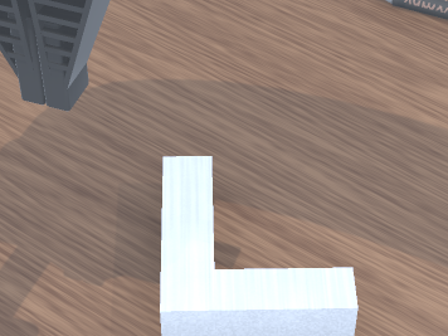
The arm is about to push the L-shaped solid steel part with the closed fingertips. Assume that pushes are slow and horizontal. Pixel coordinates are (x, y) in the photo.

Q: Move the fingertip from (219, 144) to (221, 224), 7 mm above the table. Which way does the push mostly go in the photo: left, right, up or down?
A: down

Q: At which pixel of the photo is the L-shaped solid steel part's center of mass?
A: (224, 266)

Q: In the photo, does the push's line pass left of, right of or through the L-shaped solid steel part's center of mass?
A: Through it

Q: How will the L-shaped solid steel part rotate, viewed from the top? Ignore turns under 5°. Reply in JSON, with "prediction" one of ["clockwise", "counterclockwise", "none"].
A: {"prediction": "none"}
